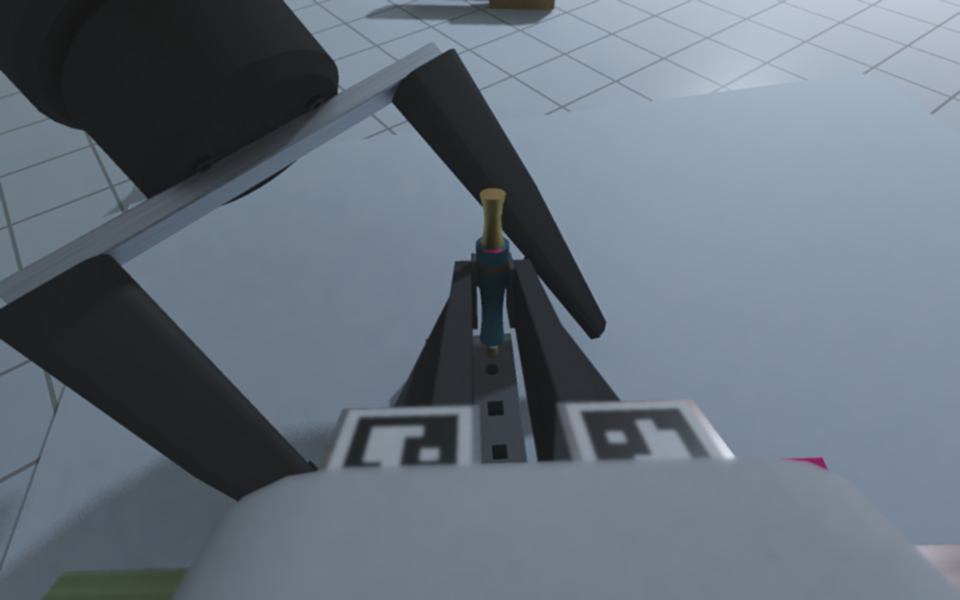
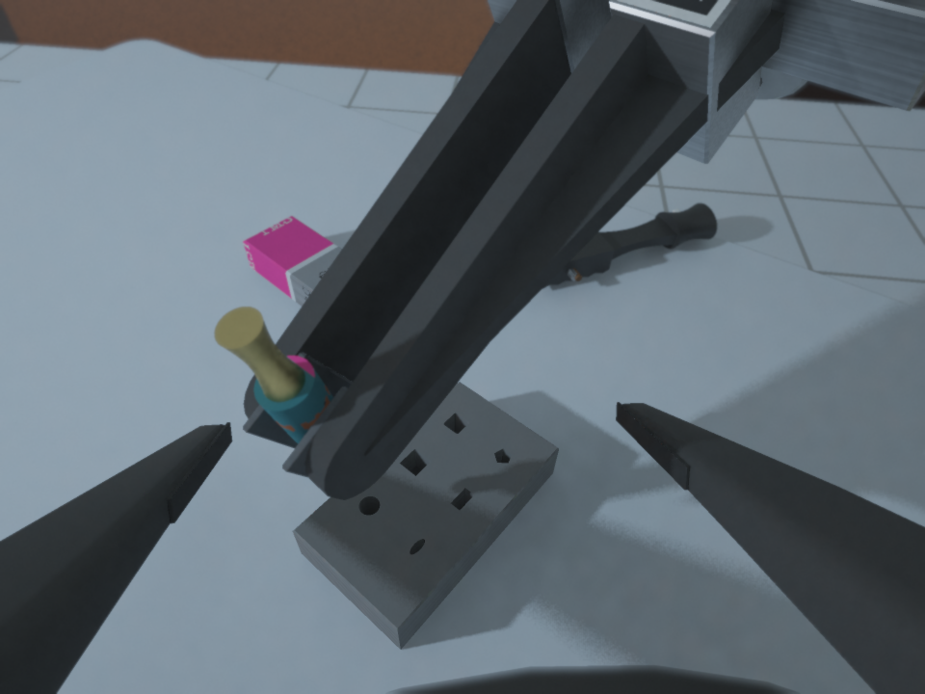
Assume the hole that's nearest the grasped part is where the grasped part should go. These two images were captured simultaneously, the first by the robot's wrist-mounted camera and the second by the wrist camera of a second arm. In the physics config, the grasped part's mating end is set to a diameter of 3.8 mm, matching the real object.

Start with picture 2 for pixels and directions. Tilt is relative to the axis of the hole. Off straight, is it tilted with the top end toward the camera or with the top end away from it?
Top toward

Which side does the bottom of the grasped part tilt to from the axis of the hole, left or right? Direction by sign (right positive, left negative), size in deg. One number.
12

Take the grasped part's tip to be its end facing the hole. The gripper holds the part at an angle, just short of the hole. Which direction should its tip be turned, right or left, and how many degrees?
Left, 12 degrees
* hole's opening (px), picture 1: (491, 369)
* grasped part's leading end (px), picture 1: (492, 354)
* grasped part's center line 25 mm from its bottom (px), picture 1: (492, 291)
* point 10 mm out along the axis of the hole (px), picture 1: (492, 353)
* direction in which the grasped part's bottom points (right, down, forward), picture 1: [0.01, 0.79, 0.61]
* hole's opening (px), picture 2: (369, 505)
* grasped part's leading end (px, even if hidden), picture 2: (365, 482)
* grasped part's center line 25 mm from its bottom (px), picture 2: (322, 428)
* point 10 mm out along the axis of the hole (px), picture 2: (364, 480)
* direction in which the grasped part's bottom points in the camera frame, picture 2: [0.15, 0.53, 0.83]
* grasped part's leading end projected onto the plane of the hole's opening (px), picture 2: (370, 505)
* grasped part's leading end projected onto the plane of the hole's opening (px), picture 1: (492, 369)

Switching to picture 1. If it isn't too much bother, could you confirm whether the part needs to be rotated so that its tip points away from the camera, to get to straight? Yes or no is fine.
Yes

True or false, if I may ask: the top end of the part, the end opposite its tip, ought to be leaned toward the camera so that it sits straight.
True
